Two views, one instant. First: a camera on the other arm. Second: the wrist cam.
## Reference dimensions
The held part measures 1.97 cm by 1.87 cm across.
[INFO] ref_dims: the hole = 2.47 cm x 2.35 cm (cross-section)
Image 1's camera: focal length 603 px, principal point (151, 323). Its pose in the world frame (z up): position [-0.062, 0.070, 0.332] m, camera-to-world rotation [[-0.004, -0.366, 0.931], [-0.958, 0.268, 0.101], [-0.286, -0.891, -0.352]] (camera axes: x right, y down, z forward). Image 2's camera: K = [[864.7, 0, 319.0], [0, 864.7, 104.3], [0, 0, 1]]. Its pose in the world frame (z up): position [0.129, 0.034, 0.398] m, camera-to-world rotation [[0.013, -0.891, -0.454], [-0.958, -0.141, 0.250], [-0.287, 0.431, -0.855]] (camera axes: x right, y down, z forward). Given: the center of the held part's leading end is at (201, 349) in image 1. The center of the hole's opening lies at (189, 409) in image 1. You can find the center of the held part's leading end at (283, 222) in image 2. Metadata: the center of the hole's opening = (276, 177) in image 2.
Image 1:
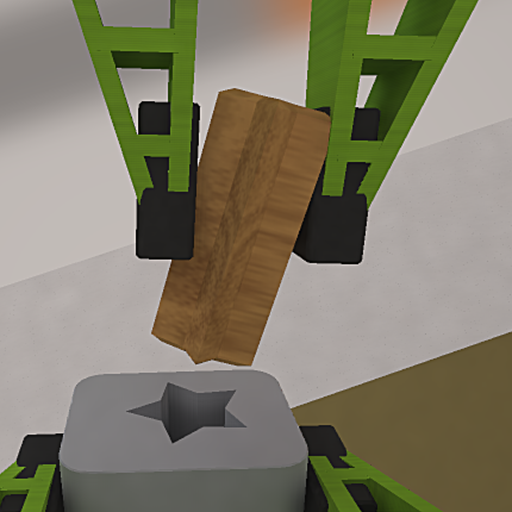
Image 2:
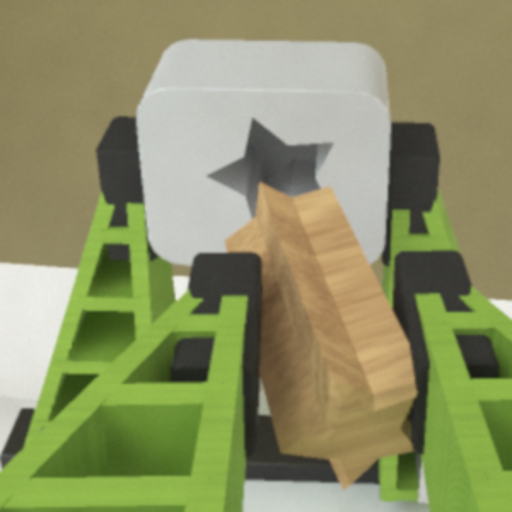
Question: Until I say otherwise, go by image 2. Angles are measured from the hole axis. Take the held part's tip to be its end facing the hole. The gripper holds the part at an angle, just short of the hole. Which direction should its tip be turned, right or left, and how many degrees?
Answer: Right, 16 degrees

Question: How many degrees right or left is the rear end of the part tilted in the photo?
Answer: 16° right.

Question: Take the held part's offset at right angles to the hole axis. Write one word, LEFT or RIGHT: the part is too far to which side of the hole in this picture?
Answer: RIGHT

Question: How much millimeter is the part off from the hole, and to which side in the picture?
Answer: 2.3 mm to the right

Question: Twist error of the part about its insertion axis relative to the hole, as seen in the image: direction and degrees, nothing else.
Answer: counterclockwise 6°
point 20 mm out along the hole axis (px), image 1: (188, 317)
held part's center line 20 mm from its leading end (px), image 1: (231, 251)
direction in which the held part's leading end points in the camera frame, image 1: [-0.25, 0.90, 0.36]
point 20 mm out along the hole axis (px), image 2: (266, 243)
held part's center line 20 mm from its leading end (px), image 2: (312, 298)
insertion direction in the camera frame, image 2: [0.03, -0.45, 0.89]
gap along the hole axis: 13.5 mm
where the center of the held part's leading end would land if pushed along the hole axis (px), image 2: (288, 180)
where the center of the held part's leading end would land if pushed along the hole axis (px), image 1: (201, 410)
